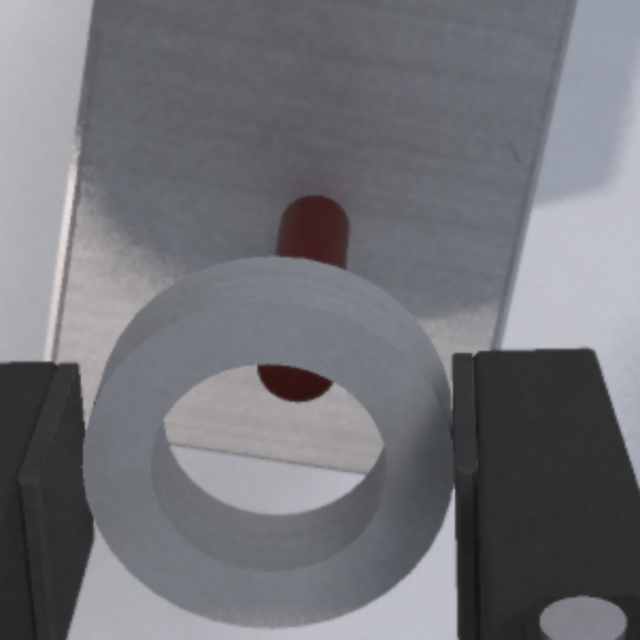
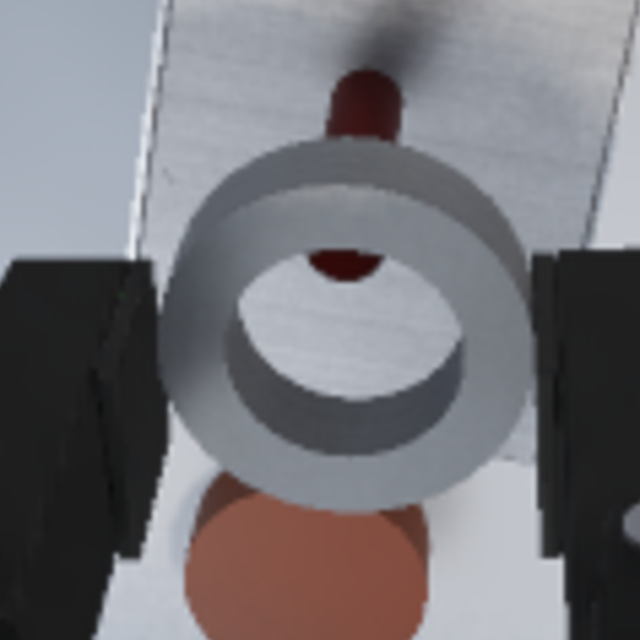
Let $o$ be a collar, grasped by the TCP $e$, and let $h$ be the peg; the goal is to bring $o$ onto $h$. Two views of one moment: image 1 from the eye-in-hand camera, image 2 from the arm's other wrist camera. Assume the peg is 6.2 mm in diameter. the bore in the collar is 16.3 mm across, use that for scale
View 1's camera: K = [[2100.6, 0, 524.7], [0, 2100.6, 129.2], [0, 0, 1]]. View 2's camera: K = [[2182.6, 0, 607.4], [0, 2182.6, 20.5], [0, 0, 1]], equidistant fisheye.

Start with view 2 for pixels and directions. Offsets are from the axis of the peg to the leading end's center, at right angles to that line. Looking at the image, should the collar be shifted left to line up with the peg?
Yes
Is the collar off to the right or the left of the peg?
It's off to the right.
